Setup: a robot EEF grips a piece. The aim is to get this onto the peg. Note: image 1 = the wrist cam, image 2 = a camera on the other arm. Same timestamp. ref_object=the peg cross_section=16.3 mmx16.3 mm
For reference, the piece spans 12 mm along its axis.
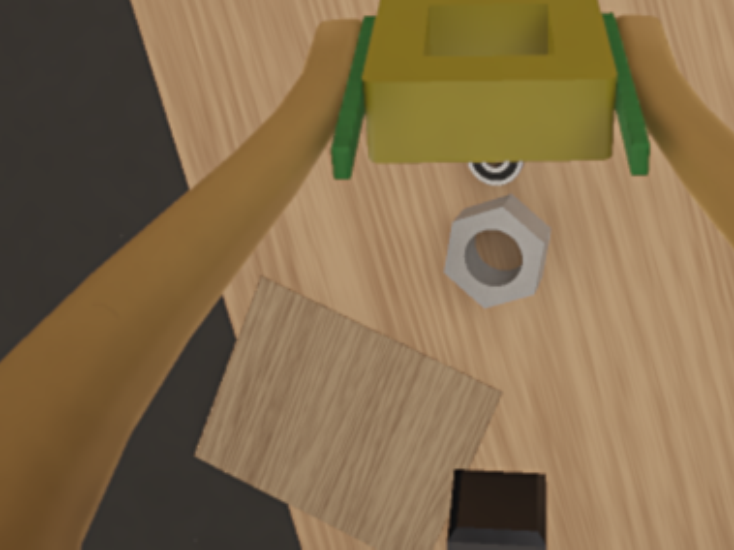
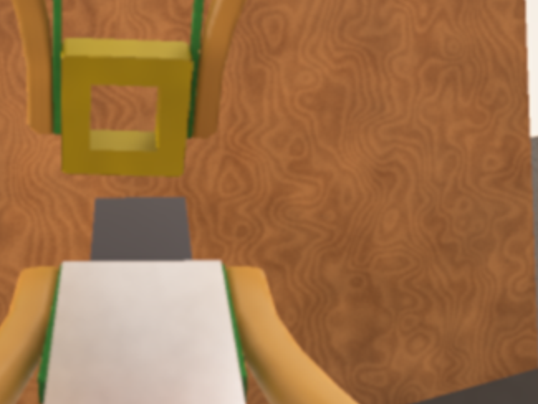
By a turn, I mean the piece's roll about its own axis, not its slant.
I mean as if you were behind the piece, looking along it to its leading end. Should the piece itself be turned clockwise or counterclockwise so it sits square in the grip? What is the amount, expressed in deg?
0°
